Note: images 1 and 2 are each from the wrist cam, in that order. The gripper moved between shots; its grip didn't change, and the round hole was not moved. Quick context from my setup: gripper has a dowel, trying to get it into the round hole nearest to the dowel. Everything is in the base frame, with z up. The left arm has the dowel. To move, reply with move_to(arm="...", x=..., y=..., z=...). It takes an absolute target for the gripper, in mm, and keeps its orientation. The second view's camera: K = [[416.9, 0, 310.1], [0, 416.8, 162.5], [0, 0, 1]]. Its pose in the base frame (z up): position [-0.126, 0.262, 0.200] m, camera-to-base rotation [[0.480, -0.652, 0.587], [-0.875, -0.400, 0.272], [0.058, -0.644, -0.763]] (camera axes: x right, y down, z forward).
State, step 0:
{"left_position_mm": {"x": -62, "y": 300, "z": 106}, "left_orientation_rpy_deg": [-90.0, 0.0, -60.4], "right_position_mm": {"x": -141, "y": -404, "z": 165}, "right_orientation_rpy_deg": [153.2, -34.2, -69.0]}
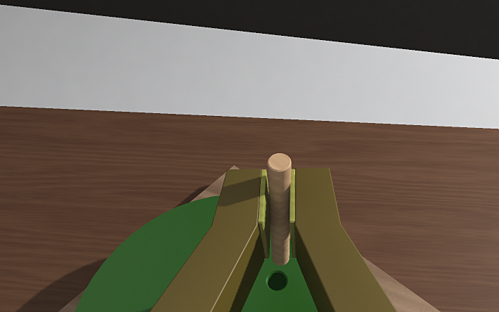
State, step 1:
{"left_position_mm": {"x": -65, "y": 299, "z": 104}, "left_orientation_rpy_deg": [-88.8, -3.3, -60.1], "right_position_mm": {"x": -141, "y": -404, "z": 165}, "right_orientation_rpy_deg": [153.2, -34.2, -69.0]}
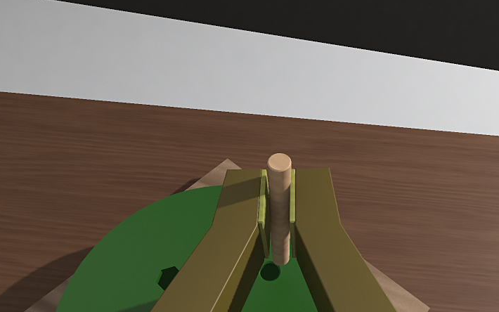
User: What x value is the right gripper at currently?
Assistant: -141
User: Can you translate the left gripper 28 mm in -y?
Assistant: move_to(arm="left", x=-65, y=271, z=104)
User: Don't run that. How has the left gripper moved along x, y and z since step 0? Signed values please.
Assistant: {"x": -3, "y": -1, "z": -2}
